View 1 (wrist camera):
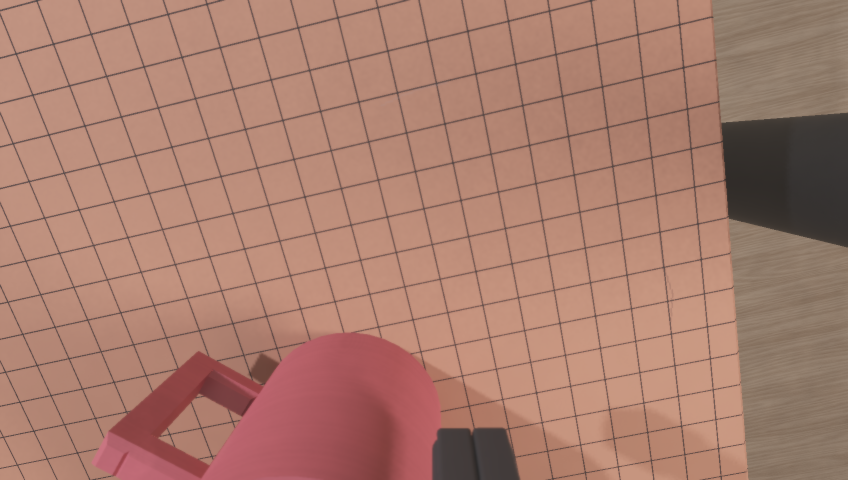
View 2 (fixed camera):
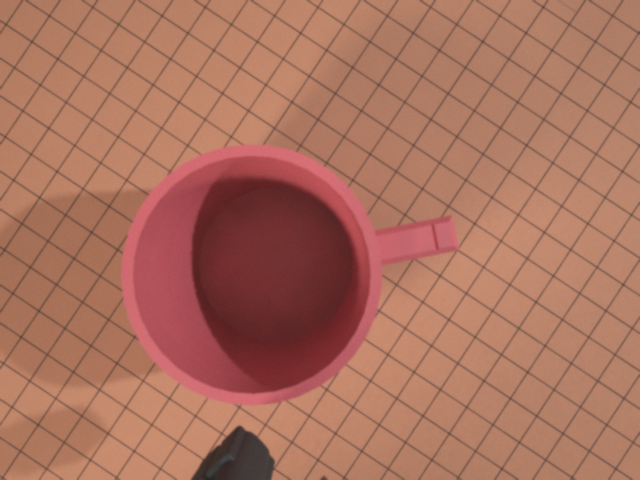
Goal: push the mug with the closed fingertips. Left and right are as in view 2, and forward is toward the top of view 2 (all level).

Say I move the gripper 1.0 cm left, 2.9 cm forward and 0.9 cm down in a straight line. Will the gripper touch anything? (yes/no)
yes
